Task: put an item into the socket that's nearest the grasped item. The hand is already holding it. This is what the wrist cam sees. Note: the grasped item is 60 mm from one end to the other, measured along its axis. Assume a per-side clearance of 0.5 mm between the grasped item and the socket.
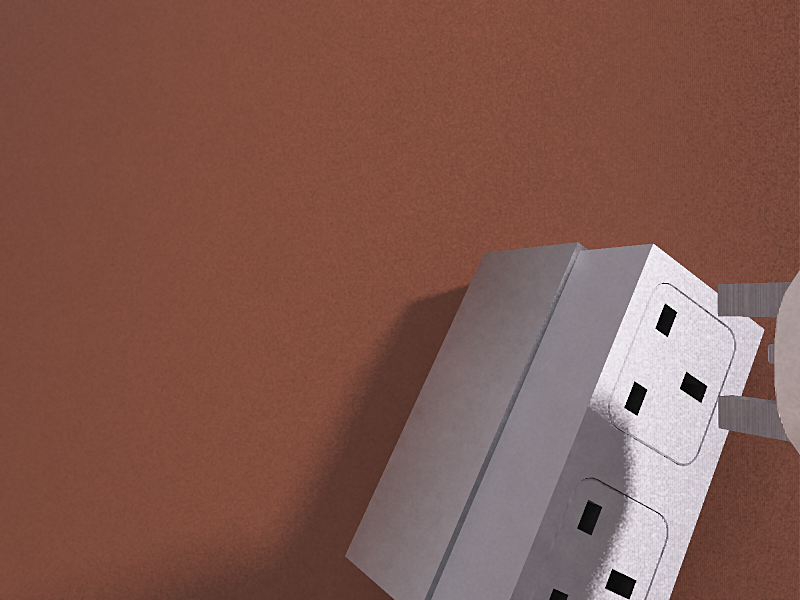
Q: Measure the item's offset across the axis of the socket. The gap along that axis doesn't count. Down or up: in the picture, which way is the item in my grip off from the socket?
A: up
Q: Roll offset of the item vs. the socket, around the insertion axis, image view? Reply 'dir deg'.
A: ccw 28.2
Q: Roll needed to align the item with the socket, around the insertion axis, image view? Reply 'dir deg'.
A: cw 28.2
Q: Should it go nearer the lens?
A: No
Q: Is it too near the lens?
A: Yes
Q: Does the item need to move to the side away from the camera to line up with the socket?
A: Yes
